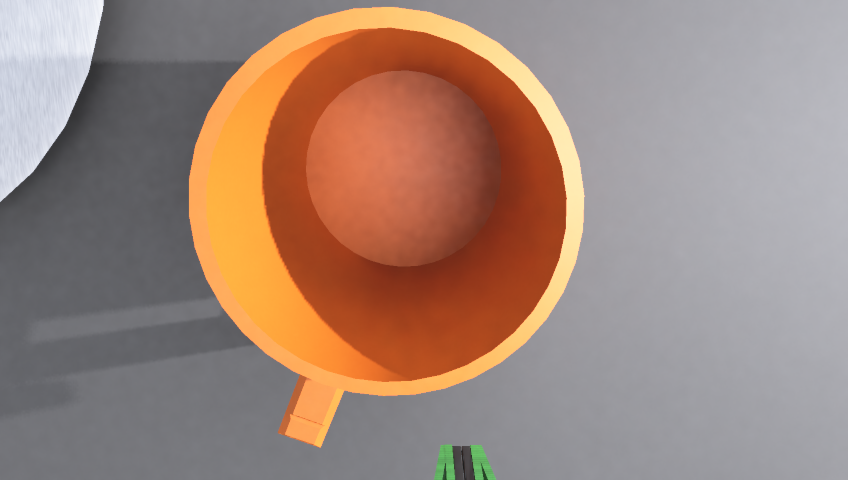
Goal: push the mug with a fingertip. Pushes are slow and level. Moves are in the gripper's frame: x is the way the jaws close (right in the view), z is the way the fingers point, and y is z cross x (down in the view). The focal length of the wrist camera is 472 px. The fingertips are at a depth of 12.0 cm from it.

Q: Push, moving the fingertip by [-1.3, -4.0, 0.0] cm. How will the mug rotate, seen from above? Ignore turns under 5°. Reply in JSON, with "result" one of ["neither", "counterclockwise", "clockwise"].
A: {"result": "neither"}

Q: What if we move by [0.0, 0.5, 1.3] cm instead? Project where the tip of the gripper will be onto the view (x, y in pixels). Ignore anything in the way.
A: [456, 443]

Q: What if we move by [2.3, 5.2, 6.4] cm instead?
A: [501, 457]
